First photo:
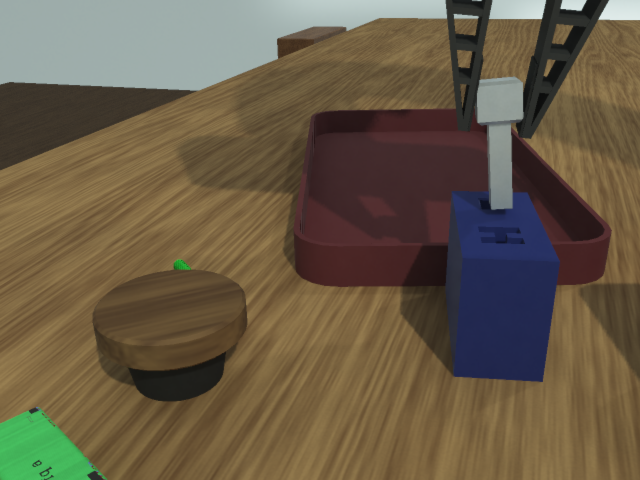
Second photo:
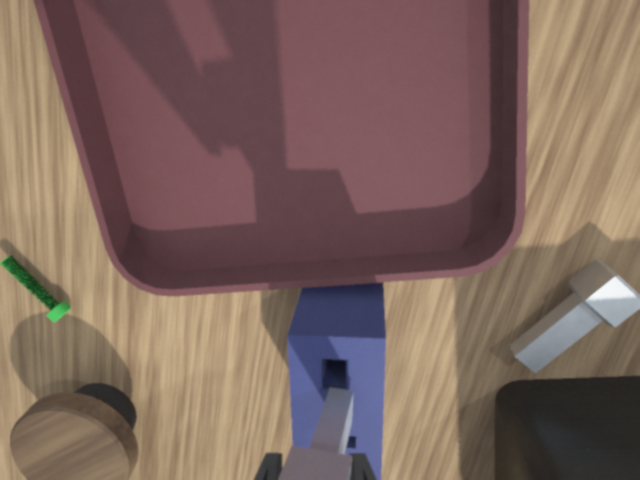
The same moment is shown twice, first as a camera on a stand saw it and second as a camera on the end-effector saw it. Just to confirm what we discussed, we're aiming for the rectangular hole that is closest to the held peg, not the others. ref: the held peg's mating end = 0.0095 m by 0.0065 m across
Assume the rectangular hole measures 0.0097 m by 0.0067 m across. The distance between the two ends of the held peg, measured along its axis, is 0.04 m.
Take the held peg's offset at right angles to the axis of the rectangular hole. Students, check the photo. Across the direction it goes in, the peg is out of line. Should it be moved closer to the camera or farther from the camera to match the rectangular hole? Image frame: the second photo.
Closer
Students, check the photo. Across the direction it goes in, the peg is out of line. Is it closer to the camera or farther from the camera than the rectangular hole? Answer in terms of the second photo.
Farther
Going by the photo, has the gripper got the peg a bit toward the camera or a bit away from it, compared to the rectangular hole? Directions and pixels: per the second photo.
A bit away from the camera, 7.2 mm.
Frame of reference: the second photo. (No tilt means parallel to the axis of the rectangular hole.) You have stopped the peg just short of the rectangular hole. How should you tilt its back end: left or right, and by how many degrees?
Right, 6°
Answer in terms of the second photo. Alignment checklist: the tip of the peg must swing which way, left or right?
left
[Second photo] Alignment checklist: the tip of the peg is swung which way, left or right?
right
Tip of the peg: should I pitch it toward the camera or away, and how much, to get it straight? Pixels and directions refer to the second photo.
Toward, 5°
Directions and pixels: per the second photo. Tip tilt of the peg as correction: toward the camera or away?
As correction, the tip should be tilted 5° toward the camera.
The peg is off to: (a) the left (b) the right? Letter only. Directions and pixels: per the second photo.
b
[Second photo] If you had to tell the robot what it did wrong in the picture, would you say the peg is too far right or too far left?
I'd say it's too far right.
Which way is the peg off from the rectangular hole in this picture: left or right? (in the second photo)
right
